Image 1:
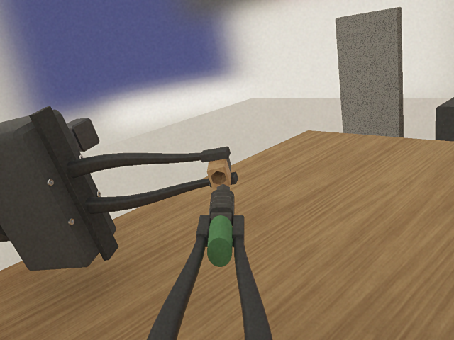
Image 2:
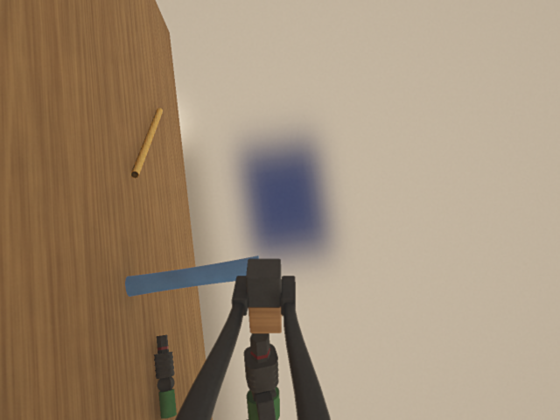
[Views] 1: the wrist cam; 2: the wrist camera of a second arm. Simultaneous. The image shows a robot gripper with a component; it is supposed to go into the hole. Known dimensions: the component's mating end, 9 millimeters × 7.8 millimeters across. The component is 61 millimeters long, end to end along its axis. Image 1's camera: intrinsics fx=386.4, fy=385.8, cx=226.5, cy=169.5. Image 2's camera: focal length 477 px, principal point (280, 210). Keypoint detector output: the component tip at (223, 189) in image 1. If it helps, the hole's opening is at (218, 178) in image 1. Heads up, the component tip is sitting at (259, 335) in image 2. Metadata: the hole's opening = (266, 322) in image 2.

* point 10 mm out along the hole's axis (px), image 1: (218, 185)
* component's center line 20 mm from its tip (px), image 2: (261, 364)
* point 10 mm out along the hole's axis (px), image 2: (266, 338)
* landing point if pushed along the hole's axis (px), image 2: (258, 318)
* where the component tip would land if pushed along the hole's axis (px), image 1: (223, 181)
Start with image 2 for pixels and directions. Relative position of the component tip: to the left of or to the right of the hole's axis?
left
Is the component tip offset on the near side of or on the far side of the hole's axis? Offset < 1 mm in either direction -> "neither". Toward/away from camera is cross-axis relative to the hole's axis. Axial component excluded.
far side
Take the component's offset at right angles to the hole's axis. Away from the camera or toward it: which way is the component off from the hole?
away
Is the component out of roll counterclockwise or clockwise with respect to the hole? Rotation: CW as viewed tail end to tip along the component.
clockwise
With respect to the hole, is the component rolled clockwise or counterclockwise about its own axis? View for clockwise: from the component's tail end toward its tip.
clockwise
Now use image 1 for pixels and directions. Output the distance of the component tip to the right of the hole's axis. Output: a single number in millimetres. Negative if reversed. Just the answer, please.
+3
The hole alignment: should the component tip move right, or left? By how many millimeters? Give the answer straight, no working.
3 mm left
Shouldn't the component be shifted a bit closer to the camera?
Yes
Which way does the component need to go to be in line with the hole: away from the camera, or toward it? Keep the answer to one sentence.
It needs to go toward the camera.
